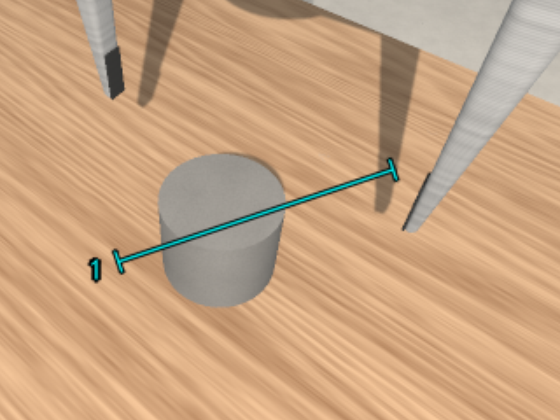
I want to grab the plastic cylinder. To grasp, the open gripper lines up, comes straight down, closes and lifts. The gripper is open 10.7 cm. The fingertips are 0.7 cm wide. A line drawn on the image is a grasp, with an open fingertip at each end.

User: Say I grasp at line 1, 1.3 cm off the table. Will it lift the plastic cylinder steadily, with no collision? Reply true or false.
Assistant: true
